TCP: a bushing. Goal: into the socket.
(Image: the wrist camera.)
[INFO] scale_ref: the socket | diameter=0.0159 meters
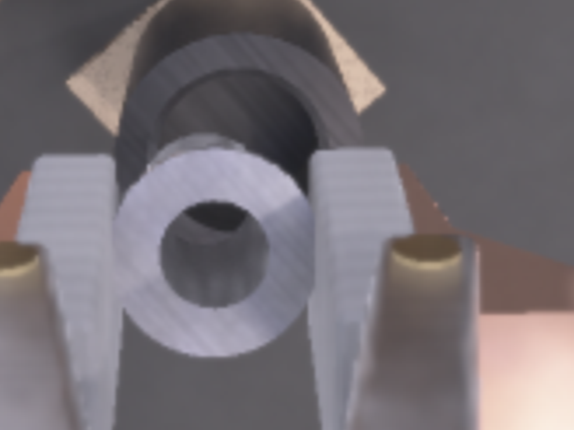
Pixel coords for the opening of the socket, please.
x=238, y=158
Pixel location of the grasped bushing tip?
x=204, y=199
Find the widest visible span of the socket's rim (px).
163 px
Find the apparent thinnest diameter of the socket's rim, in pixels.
157 px
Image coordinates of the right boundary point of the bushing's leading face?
x=269, y=196
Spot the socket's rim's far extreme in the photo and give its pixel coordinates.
x=240, y=235
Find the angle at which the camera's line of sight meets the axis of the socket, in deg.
15°
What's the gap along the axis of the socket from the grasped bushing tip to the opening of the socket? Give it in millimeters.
Hard to tell from nearly end-on: roughly 0 to 14 mm. A side view would help.
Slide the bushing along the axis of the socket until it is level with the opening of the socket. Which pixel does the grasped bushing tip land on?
x=204, y=176
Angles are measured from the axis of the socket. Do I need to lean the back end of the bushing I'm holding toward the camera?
No.
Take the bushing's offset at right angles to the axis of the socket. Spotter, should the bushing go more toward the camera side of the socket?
Yes
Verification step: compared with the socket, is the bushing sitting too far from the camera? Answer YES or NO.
YES
